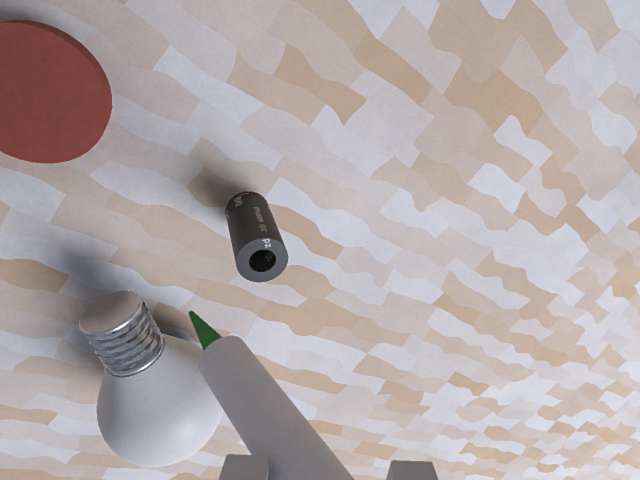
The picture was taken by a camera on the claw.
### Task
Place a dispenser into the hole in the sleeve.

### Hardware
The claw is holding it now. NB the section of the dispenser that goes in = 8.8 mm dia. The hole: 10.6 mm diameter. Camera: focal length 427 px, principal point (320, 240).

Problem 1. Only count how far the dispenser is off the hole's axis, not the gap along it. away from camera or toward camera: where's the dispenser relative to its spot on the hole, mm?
away from camera, 7 mm
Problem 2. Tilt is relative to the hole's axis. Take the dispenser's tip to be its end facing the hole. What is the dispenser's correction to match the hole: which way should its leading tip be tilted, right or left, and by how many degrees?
Right, 20 degrees
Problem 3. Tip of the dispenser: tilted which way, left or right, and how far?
20° to the left
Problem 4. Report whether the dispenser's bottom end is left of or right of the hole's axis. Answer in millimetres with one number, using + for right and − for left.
-28
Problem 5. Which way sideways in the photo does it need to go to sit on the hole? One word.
right
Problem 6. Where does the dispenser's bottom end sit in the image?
(190, 312)
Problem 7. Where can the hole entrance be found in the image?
(262, 260)
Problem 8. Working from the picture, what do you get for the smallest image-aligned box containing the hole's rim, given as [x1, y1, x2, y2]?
[248, 249, 276, 272]
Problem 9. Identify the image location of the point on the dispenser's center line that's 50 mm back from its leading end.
(260, 410)
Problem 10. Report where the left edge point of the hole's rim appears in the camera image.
(248, 263)
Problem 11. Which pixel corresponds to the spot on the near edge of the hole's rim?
(261, 249)
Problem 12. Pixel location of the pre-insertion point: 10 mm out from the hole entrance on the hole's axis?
(267, 275)
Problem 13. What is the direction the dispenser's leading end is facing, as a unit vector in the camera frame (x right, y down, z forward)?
[-0.59, -0.41, 0.70]
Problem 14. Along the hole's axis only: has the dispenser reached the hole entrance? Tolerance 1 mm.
No
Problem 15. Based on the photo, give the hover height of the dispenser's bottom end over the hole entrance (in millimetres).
15 mm
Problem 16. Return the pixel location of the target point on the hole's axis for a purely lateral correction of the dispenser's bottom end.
(269, 283)
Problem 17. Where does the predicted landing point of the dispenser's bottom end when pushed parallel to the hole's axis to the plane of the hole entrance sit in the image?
(189, 287)
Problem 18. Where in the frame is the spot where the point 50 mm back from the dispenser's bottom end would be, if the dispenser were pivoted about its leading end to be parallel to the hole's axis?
(196, 438)
